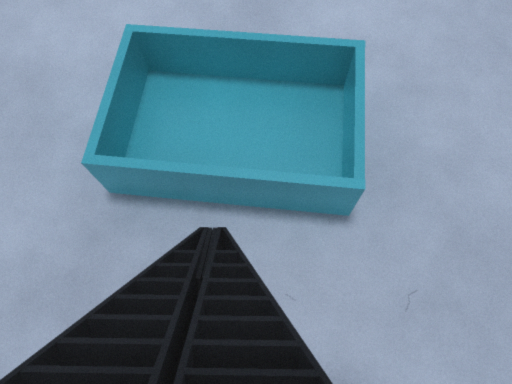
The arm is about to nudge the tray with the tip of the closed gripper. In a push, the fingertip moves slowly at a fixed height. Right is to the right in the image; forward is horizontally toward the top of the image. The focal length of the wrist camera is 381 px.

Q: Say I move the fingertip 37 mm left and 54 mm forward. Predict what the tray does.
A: It slides, and turns clockwise by about 25° (seen from above).
